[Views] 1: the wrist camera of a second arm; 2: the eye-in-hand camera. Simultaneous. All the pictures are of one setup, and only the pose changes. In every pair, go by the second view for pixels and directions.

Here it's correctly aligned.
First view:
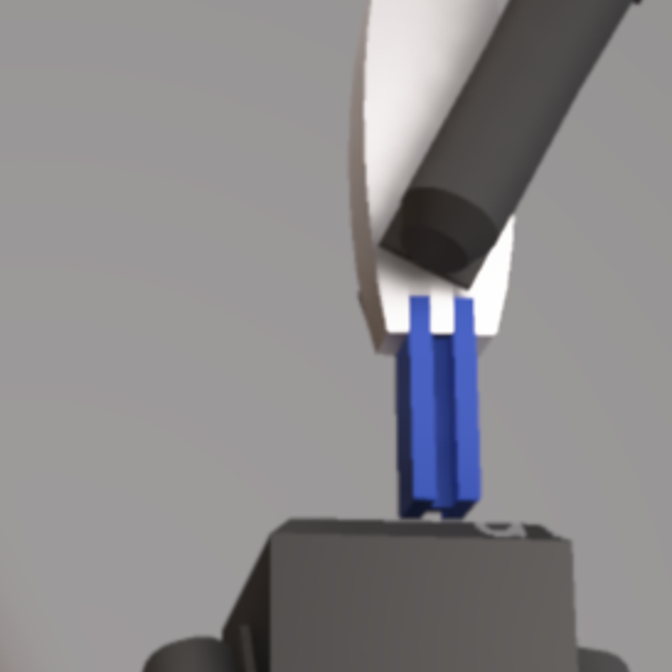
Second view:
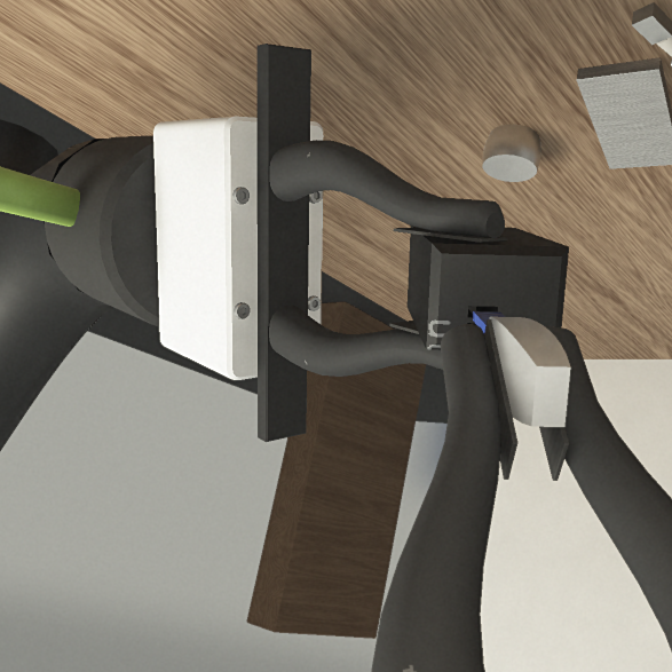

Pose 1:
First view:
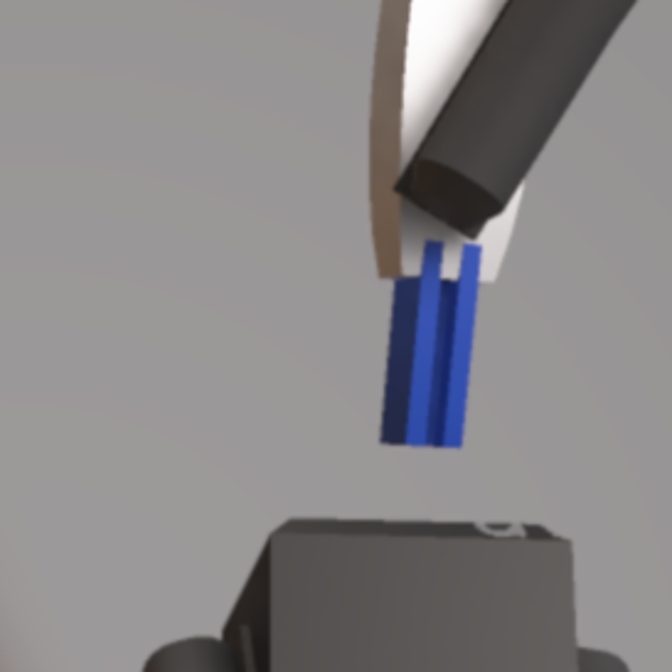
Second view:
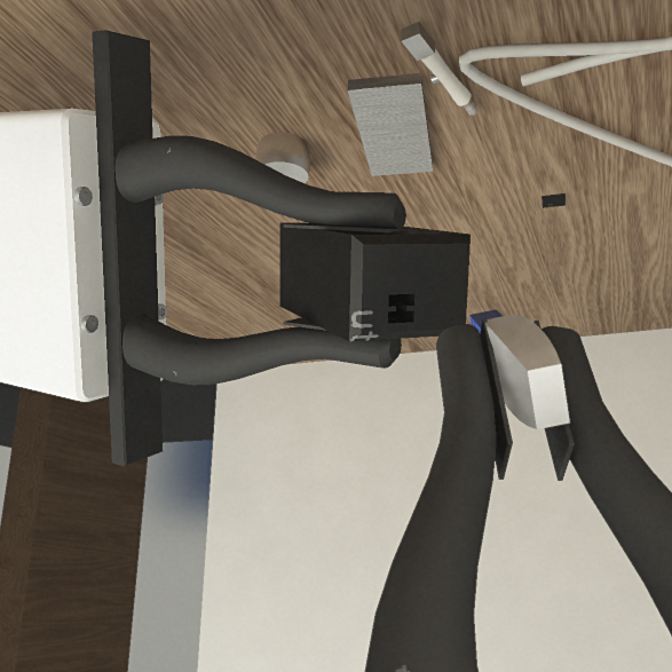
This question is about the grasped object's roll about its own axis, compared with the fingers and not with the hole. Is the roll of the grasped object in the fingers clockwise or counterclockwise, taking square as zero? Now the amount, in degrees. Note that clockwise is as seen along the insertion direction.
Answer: Counterclockwise, 13.3°
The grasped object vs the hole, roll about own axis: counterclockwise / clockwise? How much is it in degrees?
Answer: Counterclockwise, 13.3°
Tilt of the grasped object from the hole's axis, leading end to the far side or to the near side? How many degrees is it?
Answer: Far side, 20.2°
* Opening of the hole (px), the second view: (401, 308)

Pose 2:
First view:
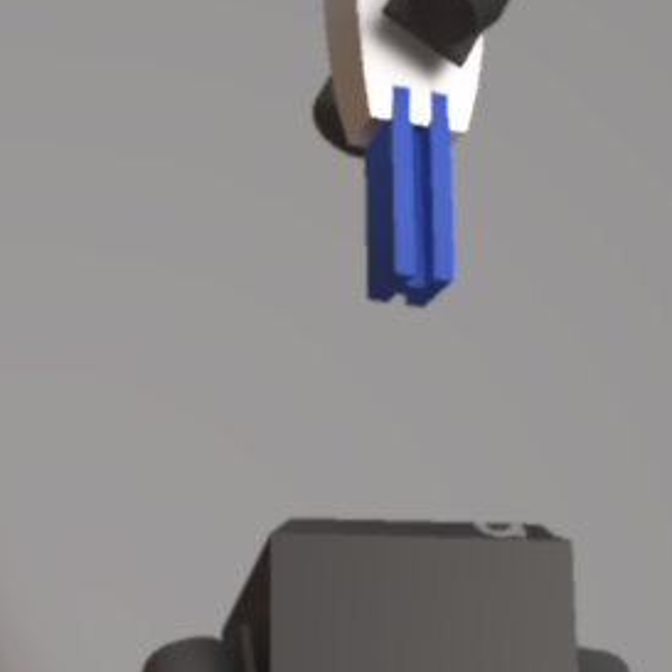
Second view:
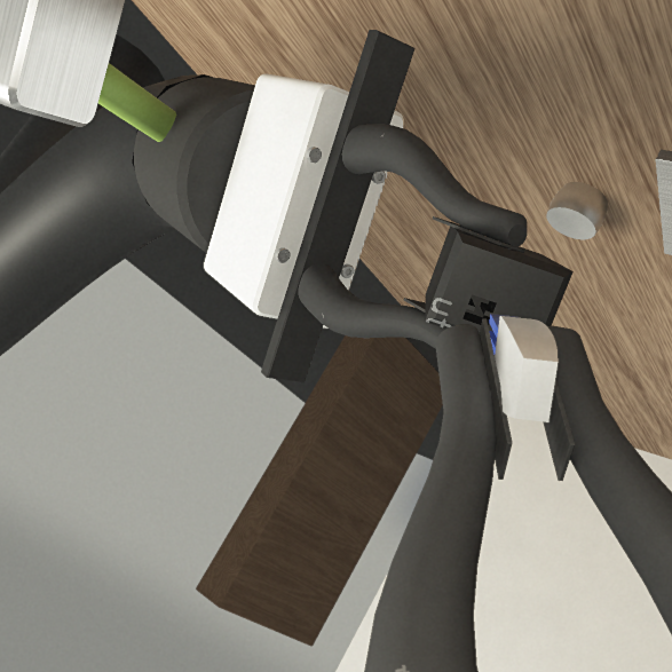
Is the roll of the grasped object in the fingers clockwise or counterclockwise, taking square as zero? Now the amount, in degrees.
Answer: Clockwise, 3.8°
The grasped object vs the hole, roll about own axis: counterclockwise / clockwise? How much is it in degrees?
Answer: Counterclockwise, 13.3°
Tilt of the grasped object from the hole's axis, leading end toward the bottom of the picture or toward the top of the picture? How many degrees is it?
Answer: 0.0°
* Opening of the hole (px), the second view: (479, 311)

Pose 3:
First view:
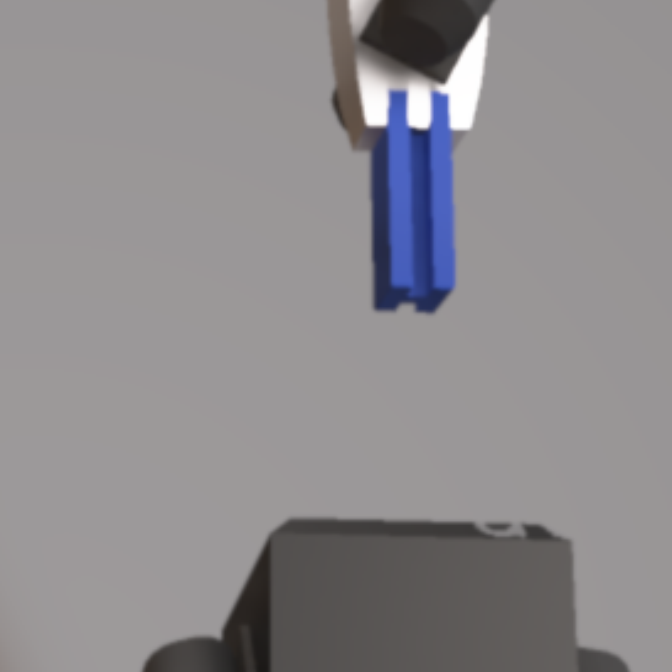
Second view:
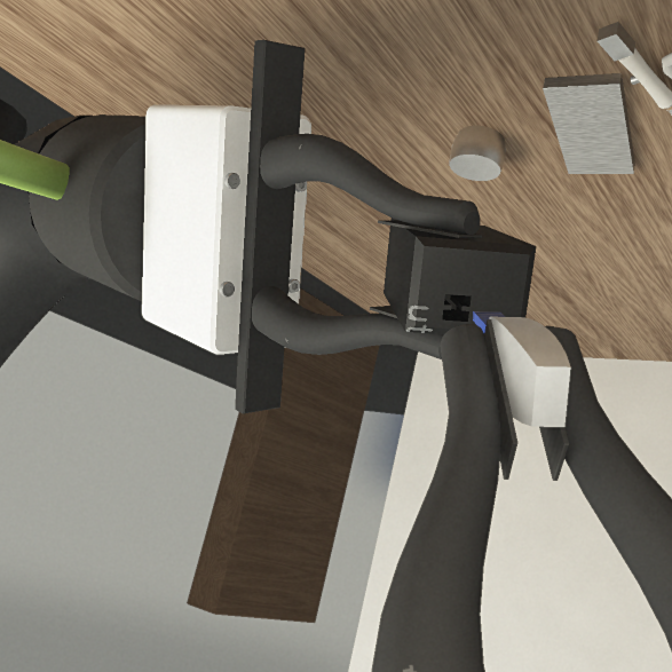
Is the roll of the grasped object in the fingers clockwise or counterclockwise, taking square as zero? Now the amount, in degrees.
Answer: 0.0°
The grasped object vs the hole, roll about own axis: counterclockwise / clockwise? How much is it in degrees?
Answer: Counterclockwise, 3.5°
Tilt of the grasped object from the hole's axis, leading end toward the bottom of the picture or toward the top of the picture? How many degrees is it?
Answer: Down, 1.0°
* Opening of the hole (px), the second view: (456, 308)

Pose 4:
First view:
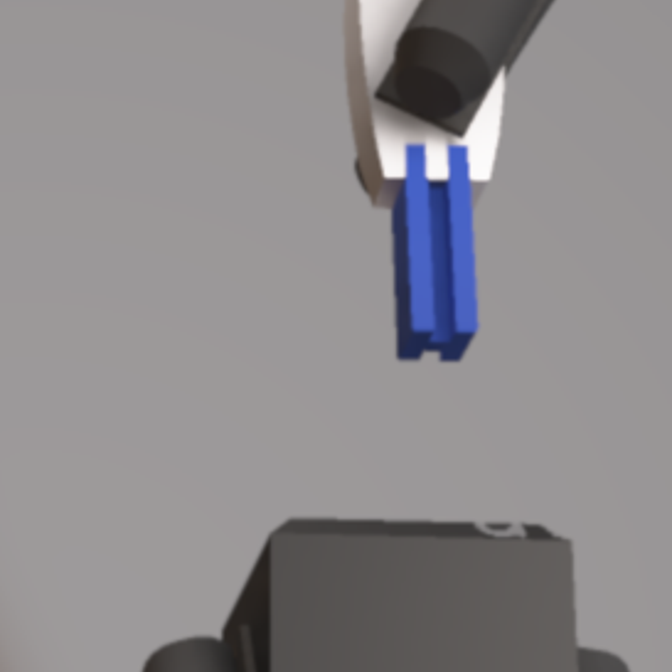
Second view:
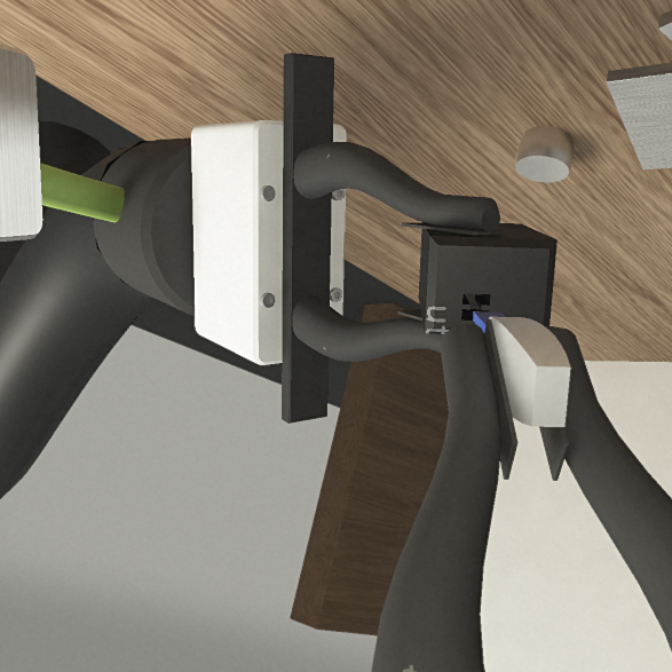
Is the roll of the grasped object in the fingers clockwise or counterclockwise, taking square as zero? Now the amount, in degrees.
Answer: 0.0°
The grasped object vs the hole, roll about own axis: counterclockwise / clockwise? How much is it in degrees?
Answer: 0.0°
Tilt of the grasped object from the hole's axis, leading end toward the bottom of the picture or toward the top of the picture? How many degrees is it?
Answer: Up, 0.1°
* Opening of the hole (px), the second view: (475, 307)
